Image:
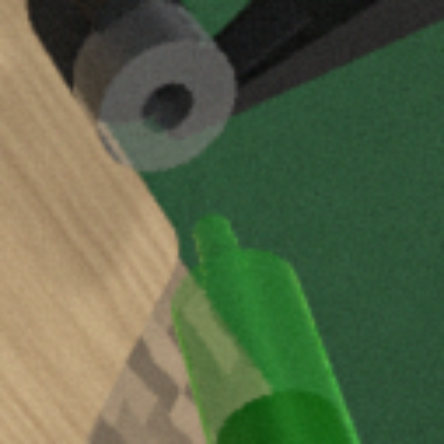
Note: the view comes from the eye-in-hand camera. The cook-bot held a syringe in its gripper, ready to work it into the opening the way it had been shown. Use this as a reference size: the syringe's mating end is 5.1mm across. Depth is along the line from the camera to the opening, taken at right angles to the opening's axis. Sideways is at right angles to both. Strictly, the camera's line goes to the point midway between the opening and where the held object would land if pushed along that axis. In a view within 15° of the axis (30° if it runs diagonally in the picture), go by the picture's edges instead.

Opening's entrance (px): x=167, y=108
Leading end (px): x=211, y=229
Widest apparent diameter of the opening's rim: 57 px
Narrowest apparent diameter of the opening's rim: 43 px
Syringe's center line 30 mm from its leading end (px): x=267, y=403
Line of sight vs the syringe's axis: 39 degrees
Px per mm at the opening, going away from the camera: 6.1
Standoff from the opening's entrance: 27.6 mm
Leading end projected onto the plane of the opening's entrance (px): x=133, y=111
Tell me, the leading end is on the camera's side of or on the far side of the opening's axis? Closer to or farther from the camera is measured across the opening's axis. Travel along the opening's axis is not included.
Camera's side
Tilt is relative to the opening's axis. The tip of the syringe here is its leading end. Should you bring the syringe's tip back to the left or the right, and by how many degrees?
The left, 9°
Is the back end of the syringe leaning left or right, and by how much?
Left, 9°
